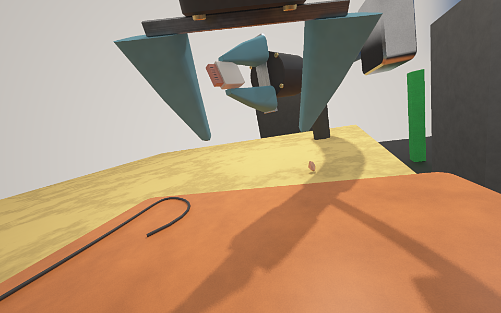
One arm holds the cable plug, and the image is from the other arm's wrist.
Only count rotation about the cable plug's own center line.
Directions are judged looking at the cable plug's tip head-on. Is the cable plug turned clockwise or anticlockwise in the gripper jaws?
Anticlockwise
